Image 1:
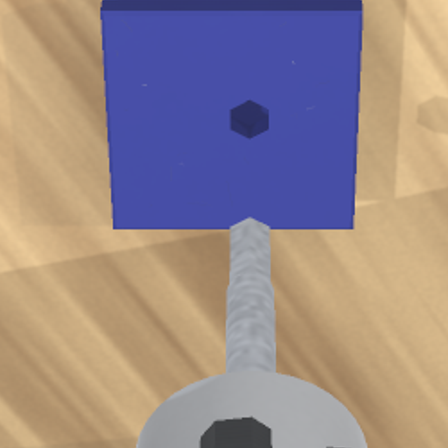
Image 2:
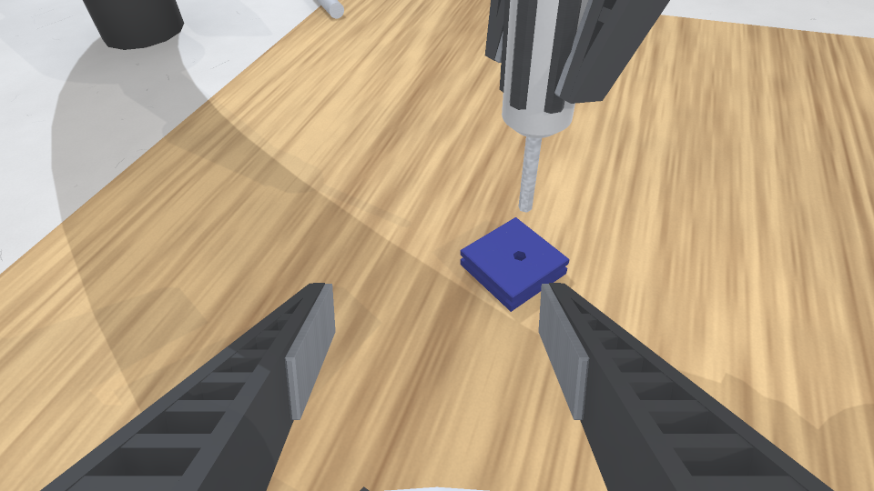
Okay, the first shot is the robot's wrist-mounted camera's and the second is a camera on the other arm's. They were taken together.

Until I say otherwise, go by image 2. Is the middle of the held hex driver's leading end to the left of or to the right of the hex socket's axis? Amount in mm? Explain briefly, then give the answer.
Tip at [525, 208], hex socket at [519, 255]
Gap along the axis ≈ 22.8 mm
Pushed straight in, it lands at [519, 256]
Its miss has a component of 0.3 px left
Scale that way ≈ 2.91 px/mm
Offset = 0.3 / 2.91 = 0.1 mm
Final answer: 0.1 mm left
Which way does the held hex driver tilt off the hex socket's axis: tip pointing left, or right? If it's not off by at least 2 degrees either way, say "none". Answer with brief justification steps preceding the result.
Tip at [525, 208]
50 mm back along its center line: [543, 60]
If it were straight, that would be at [542, 60]
The difference has a component of 1.4 px right
At about 4.12 px/mm, that's 1.4 / 4.12 = 0.3 mm
Its back end leans asin(0.3 / 50) = 0° that way
Final answer: none
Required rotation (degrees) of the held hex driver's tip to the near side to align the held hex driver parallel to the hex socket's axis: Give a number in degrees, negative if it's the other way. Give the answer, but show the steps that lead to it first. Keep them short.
Tip at [525, 208]
50 mm back along its center line: [543, 60]
If it were straight, that would be at [542, 60]
The difference has a component of 0.3 px to the far side
At about 2.01 px/mm, that's 0.3 / 2.01 = 0.1 mm
Its back end leans asin(0.1 / 50) = 0° that way
Final answer: 0
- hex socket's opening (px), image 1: [249, 119]
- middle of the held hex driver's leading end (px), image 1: [249, 235]
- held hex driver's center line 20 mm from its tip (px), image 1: [250, 357]
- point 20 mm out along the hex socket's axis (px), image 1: [249, 218]
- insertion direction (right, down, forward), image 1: [0.00, -0.60, 0.80]
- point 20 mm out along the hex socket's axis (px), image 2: [524, 214]
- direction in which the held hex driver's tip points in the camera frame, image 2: [0.03, 0.68, 0.73]
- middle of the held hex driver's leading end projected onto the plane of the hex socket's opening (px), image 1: [249, 120]
